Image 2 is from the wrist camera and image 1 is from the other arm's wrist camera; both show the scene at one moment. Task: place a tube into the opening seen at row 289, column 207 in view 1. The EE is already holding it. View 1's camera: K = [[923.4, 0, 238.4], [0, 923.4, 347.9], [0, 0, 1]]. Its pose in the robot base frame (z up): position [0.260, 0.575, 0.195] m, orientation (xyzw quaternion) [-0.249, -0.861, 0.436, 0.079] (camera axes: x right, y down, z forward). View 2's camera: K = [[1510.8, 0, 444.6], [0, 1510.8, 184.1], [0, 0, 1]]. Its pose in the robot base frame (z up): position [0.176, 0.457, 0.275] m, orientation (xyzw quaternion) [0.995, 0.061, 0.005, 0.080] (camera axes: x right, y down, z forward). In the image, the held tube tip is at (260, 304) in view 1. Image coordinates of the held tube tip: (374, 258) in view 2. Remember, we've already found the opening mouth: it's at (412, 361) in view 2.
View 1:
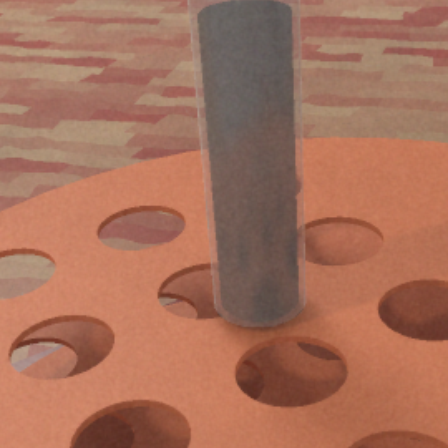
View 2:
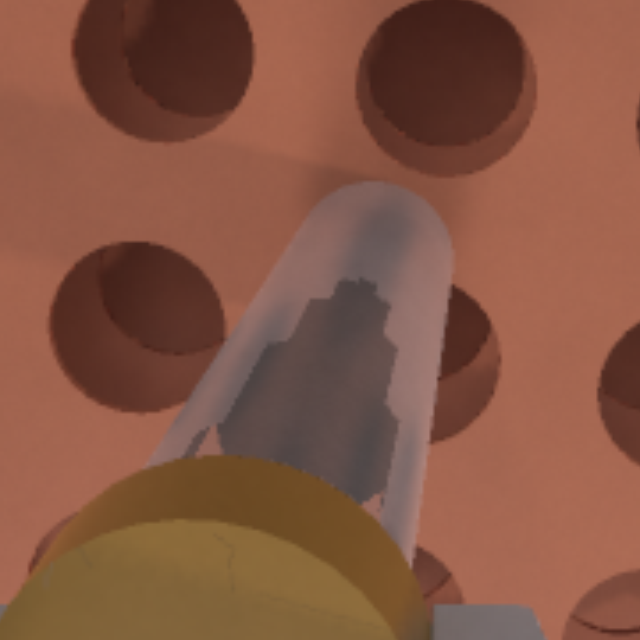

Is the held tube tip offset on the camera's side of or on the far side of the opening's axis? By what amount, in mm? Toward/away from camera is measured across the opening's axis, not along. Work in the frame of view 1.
Camera's side, 9.8 mm

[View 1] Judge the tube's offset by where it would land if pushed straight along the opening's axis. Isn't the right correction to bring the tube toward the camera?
No

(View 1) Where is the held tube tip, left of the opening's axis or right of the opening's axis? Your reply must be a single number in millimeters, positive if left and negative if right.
-12.8

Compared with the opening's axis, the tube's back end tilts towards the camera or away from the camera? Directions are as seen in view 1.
Away

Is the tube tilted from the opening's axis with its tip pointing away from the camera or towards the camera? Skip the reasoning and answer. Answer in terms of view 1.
Towards
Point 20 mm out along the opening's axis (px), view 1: (198, 221)
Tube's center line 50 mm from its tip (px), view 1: (249, 108)
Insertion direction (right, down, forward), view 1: [0.08, 0.79, 0.61]
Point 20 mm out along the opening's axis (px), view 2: (409, 403)
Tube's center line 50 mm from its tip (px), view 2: (336, 359)
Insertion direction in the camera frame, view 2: [0.00, -0.16, 0.99]
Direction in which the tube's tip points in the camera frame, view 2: [0.04, -0.17, 0.98]
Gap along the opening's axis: 0.5 mm
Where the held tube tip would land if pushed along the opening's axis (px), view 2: (374, 257)
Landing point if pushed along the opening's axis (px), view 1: (260, 306)

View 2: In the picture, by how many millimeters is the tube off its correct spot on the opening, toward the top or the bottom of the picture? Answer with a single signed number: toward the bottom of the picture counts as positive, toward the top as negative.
-15.2 mm
